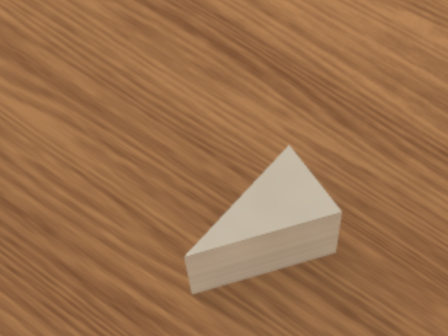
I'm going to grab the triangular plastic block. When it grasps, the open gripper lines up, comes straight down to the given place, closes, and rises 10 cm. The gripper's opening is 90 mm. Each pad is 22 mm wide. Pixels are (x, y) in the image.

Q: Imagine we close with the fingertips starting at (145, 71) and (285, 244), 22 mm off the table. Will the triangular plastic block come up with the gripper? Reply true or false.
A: false
